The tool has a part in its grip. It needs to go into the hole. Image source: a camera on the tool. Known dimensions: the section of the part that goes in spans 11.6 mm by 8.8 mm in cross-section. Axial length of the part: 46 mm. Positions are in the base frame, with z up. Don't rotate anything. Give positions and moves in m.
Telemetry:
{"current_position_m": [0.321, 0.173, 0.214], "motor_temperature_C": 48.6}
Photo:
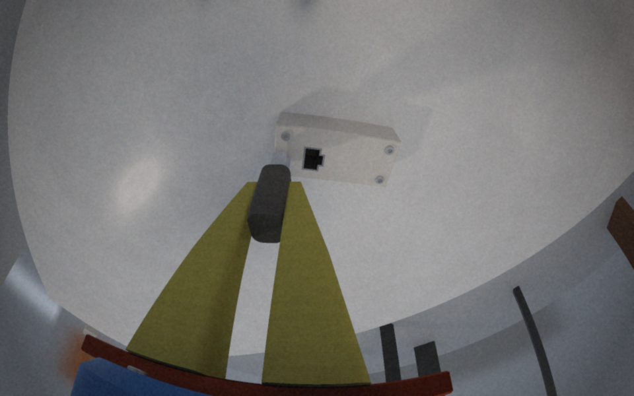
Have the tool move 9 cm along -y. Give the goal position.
[0.321, 0.083, 0.214]
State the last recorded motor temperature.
48.6 C
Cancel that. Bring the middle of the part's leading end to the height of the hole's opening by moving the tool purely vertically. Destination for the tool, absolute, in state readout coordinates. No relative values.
[0.321, 0.173, 0.209]
